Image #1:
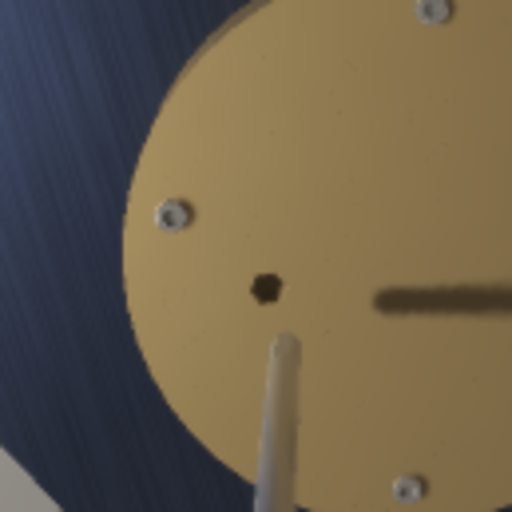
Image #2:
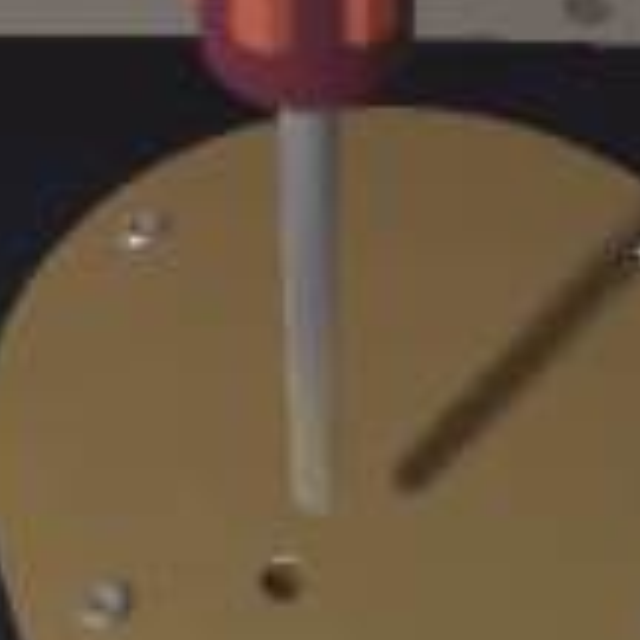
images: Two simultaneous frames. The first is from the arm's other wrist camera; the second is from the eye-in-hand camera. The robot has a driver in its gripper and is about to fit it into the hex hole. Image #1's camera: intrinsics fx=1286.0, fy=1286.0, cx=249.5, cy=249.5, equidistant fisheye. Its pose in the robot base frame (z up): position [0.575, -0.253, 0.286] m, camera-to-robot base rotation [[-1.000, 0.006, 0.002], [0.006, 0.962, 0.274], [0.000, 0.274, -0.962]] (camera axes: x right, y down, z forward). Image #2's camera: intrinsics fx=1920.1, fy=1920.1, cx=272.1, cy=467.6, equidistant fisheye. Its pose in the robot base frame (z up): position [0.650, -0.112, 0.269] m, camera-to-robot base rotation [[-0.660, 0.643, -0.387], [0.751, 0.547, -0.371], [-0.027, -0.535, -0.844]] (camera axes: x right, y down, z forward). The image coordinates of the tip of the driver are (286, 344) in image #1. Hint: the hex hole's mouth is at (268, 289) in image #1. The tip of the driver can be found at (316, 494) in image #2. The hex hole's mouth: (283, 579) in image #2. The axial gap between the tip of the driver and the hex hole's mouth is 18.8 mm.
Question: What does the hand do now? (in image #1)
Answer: Tilt the driver's rear end 3° right and 2° toward the camera, pivoting on its leading end. Move the driver 2.3 mm left and 3.3 mm toward the camera. Then slide it straight in.
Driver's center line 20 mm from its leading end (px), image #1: (282, 397)
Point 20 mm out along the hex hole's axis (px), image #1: (270, 327)
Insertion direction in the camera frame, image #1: [0.00, -0.27, 0.96]
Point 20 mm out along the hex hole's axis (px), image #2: (279, 487)
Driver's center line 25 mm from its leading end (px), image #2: (314, 372)
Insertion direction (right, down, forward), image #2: [0.03, 0.54, 0.84]
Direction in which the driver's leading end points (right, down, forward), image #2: [0.03, 0.48, 0.88]
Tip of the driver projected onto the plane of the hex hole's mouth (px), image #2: (317, 580)
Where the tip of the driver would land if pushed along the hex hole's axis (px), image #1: (283, 306)
